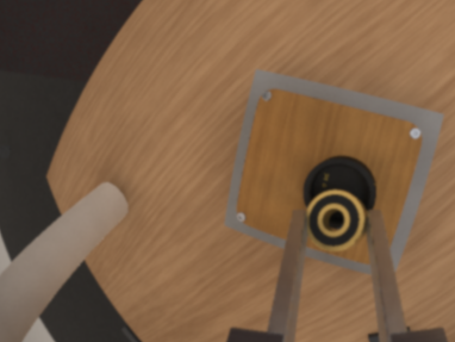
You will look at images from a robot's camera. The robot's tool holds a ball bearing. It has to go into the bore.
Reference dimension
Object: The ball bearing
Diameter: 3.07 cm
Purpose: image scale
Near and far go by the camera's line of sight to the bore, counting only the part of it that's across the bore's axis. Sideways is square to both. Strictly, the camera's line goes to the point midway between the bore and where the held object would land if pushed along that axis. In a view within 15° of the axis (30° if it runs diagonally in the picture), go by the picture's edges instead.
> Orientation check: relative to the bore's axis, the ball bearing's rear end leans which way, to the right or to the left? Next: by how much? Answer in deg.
19° left

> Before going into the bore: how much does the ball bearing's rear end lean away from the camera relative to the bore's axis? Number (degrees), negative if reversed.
-18

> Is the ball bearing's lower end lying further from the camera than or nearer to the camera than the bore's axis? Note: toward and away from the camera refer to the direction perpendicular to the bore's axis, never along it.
further

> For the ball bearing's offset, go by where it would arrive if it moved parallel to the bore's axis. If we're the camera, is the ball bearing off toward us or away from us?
away from us

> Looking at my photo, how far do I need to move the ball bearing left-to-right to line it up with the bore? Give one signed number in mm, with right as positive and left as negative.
-7 mm

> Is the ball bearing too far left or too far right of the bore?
right

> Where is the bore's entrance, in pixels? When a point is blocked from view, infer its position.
[338, 194]

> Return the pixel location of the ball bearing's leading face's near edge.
[354, 196]

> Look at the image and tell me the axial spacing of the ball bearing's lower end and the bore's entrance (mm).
7

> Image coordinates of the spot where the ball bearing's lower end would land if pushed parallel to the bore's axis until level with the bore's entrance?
[341, 217]

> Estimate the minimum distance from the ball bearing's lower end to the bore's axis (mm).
13
